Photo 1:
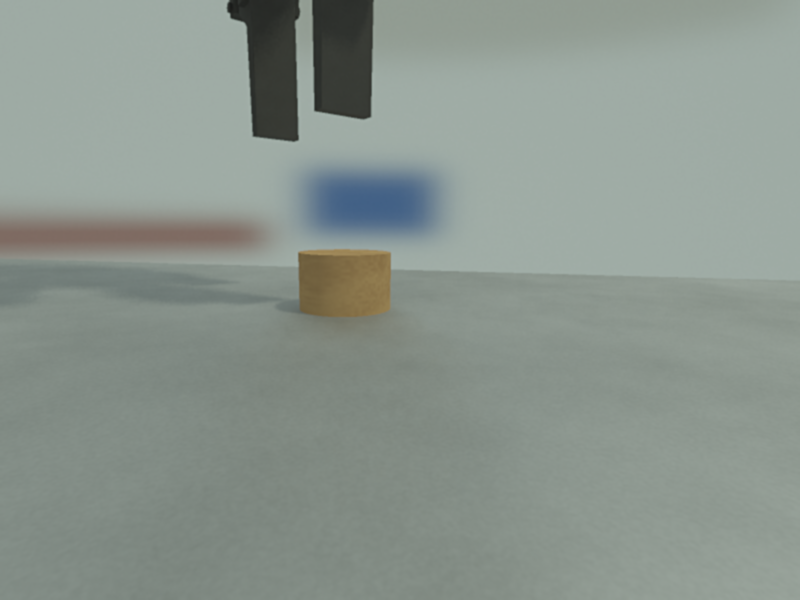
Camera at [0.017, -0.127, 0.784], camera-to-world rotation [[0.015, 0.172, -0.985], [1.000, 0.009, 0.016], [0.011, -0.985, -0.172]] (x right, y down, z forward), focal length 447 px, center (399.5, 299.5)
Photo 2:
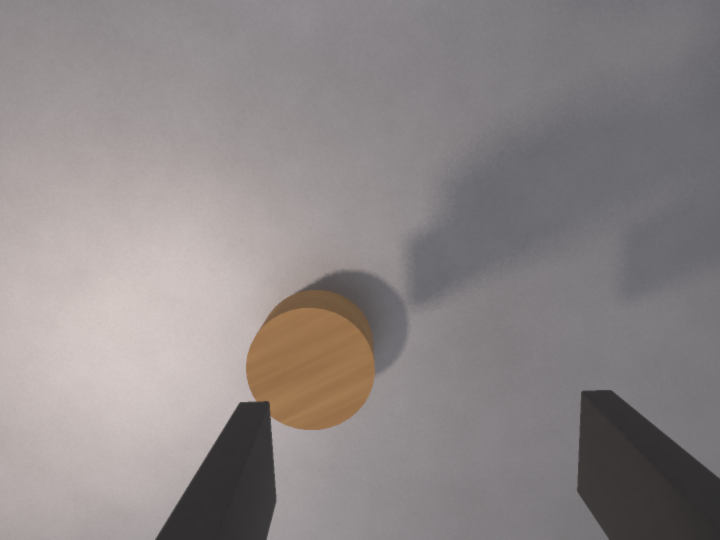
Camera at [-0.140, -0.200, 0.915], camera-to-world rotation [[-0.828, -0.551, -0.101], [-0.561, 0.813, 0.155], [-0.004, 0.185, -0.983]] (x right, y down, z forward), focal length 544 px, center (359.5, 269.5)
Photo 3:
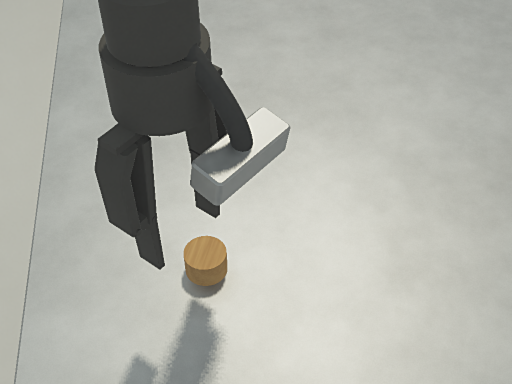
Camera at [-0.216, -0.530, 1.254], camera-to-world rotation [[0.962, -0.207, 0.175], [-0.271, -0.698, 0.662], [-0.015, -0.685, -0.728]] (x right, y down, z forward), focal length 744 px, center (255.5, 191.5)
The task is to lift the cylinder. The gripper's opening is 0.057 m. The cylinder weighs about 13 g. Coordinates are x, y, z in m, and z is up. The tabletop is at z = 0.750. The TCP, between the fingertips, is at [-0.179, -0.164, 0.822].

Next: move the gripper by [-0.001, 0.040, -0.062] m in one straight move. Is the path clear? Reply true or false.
true

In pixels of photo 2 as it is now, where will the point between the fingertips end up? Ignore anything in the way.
[331, 446]

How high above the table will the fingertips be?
0.010 m

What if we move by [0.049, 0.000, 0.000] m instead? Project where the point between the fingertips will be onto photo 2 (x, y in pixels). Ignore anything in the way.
[199, 304]

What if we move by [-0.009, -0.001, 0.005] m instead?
[471, 483]

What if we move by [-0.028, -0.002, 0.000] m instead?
[549, 515]

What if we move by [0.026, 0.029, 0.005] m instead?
[218, 511]

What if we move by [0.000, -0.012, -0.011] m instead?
[452, 376]

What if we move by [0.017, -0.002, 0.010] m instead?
[354, 418]

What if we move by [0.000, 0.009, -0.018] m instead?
[391, 438]

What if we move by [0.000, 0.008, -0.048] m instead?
[388, 381]
